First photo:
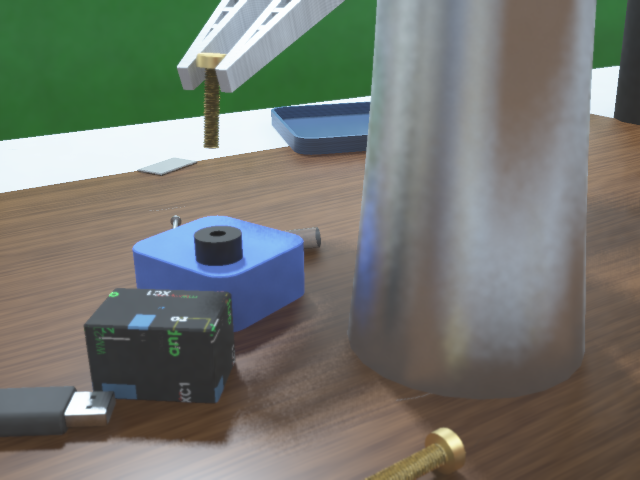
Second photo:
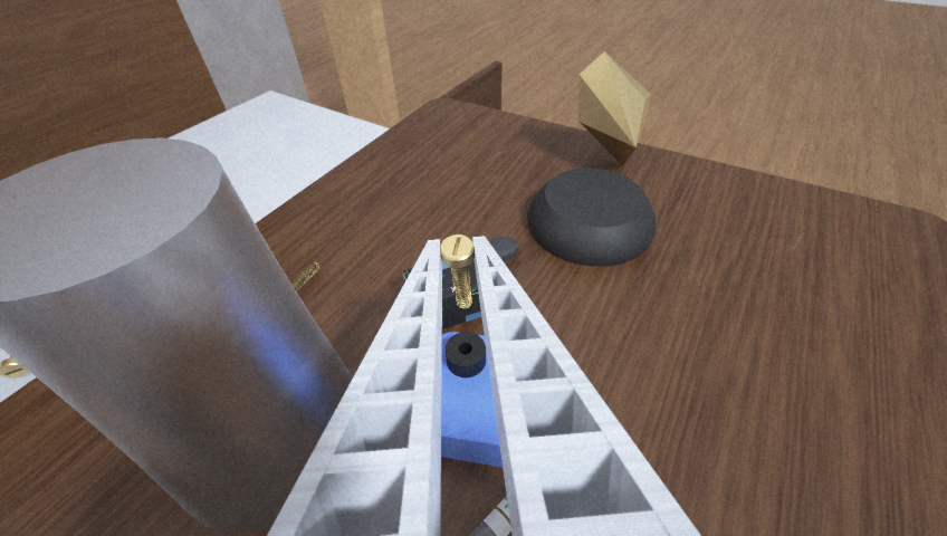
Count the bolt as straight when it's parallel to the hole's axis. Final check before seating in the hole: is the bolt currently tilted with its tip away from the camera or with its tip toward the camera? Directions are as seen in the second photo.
It is tilted with its tip 6° away from the camera.

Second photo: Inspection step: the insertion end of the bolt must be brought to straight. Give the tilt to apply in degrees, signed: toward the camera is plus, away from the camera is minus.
6°

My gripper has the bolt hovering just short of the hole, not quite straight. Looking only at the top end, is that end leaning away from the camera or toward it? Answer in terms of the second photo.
Toward the camera.

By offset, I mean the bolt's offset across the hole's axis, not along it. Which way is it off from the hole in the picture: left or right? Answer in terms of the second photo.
Right

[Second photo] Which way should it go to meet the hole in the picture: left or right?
Left

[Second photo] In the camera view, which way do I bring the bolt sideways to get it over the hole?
To the left

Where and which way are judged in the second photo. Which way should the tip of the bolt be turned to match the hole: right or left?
Left

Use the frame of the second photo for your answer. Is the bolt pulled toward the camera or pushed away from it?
pulled
